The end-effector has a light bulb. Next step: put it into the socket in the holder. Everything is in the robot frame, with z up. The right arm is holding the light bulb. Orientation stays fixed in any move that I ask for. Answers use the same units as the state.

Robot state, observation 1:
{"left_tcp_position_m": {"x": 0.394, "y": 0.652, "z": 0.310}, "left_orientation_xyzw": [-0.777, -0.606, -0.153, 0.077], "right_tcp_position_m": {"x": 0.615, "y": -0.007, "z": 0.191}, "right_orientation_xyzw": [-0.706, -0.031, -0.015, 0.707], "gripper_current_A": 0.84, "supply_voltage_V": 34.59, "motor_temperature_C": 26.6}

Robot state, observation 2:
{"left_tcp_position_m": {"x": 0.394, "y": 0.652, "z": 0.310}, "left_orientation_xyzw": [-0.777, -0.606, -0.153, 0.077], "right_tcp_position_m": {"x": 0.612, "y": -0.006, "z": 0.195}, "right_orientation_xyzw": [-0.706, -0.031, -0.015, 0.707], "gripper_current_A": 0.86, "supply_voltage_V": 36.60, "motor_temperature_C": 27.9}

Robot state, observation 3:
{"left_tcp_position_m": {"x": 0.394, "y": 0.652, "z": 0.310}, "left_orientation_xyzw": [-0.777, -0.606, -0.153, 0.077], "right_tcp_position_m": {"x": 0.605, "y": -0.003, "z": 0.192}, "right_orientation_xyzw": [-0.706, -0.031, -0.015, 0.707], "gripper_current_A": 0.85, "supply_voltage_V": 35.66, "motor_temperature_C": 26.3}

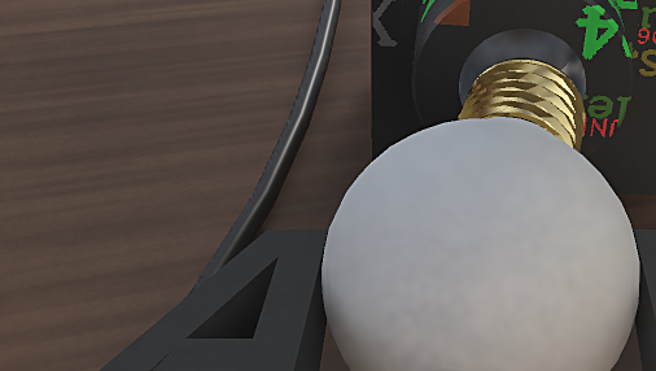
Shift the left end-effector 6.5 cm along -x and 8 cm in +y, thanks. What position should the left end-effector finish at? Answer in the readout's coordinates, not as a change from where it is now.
{"x": 0.329, "y": 0.732, "z": 0.310}
